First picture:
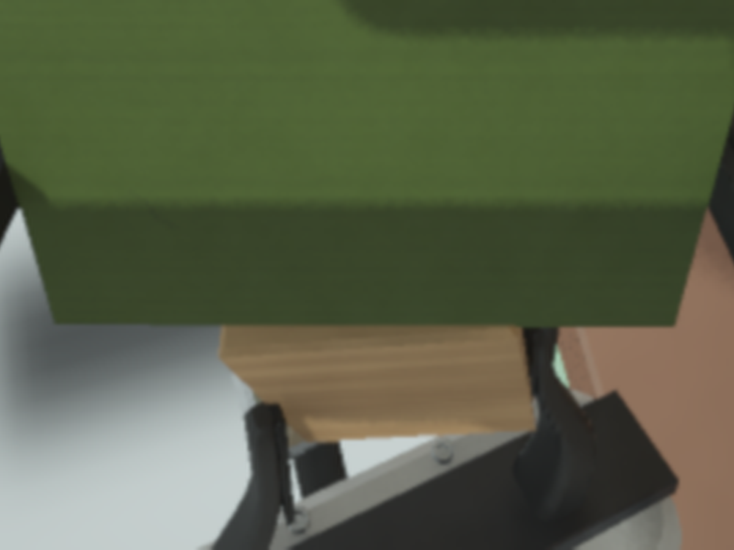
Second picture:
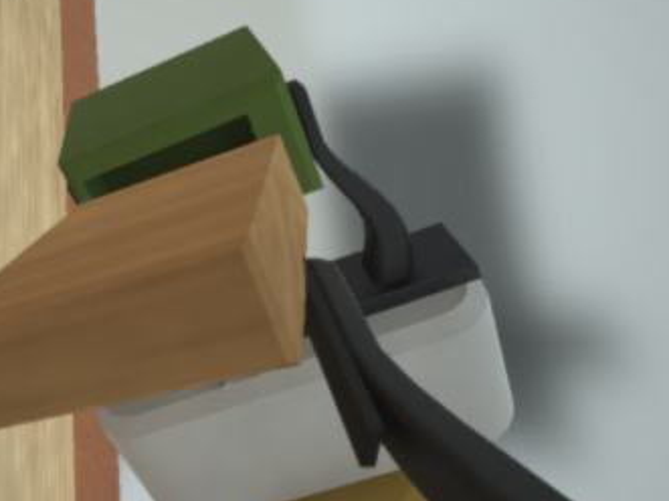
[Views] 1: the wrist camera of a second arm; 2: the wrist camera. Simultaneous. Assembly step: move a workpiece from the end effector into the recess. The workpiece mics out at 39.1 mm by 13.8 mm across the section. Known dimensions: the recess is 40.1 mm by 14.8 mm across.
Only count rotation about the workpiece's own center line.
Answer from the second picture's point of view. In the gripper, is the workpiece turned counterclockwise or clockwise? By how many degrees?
Counterclockwise, 23 deg
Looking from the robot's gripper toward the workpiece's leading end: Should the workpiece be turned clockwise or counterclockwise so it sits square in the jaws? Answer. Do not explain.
Clockwise
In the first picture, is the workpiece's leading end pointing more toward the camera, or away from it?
Toward
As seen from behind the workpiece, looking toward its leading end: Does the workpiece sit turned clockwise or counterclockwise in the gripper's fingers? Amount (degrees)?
Counterclockwise, 23 deg
